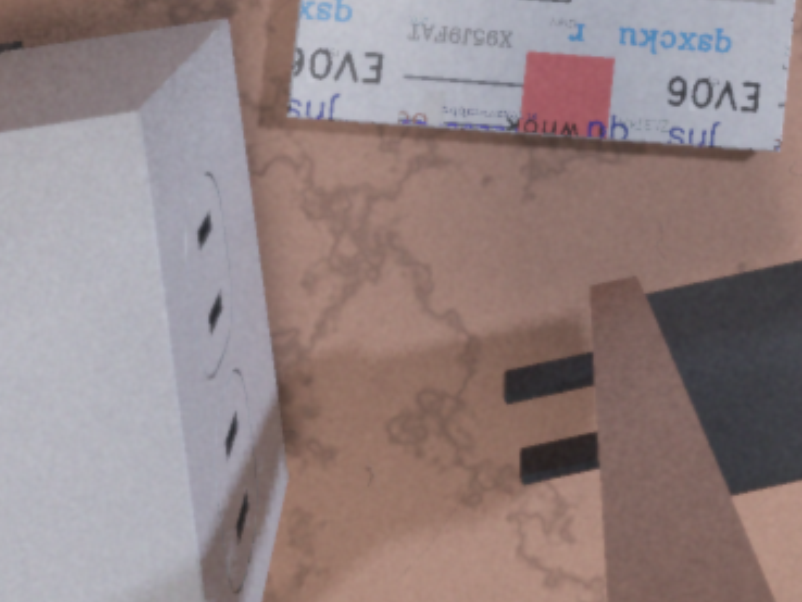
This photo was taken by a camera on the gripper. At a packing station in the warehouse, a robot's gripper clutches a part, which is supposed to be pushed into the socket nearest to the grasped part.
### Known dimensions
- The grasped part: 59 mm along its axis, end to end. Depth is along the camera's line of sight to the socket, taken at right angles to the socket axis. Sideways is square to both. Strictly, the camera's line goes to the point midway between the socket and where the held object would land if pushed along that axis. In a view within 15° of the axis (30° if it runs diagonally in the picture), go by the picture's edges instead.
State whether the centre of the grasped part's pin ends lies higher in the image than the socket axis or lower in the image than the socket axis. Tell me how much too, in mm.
Lower, 0.7 mm
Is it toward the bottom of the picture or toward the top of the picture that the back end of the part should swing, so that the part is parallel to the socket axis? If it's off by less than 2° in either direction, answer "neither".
neither
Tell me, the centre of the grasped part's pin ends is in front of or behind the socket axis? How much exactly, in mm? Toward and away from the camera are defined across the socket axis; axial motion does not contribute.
In front, 1.0 mm
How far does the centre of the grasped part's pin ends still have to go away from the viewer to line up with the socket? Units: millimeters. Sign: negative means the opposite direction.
1.0
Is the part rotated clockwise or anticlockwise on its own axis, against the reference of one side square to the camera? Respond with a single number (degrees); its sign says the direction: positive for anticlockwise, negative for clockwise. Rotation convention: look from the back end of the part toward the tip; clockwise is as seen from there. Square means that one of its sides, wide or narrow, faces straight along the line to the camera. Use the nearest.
33.3
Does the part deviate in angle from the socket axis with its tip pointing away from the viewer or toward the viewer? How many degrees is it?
Away, 5.7°
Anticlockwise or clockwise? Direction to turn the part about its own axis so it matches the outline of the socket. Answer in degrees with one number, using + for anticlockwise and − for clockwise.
0.0
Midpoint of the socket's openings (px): [237, 475]
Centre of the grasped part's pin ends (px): [511, 427]
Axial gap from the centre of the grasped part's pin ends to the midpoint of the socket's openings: 42.5 mm
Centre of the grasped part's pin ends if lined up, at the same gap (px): [511, 422]
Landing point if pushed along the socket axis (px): [235, 481]
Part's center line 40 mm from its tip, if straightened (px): [758, 379]
